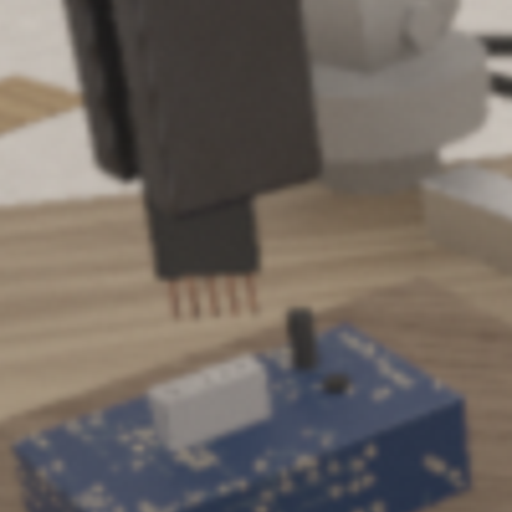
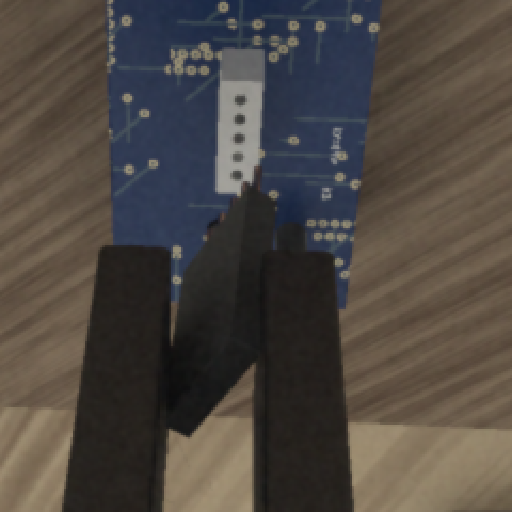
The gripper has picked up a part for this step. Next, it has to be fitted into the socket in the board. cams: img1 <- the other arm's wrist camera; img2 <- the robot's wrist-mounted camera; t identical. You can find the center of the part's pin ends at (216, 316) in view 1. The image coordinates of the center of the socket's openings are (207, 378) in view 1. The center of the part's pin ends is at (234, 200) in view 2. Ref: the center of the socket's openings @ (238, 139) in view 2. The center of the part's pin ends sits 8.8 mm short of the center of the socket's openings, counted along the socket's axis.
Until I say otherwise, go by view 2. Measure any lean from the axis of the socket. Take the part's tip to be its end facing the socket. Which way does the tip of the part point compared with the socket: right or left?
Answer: Right
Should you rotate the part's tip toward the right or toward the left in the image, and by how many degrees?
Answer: Toward the left, 2.9°
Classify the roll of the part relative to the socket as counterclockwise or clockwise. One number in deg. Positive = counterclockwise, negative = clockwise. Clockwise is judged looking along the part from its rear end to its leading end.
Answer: -29.4
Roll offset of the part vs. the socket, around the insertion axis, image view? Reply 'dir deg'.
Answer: cw 29.4
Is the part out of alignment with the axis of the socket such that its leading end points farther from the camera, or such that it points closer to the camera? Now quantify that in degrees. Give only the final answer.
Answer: farther, 0.1°
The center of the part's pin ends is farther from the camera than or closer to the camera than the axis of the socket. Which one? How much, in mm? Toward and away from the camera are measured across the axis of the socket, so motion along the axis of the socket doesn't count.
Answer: farther, 3 mm
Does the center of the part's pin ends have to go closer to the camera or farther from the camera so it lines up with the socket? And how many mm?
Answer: closer, 3 mm
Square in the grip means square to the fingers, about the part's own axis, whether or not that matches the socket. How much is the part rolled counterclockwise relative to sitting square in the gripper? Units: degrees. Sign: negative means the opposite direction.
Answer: -29.4
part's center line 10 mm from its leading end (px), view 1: (206, 250)
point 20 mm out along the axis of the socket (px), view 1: (184, 245)
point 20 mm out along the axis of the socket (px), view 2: (234, 240)
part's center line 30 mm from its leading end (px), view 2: (210, 377)
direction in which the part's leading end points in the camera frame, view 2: [0.12, -0.66, 0.74]
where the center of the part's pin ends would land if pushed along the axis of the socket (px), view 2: (236, 158)
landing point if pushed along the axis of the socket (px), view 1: (225, 373)
